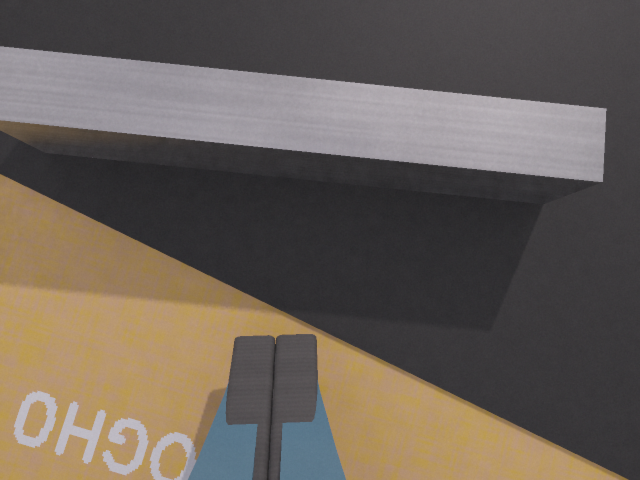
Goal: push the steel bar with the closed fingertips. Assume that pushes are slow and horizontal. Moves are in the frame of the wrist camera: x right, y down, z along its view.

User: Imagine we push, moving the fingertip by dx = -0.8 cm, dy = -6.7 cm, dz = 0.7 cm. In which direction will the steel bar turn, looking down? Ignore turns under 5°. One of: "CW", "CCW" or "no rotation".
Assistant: CW
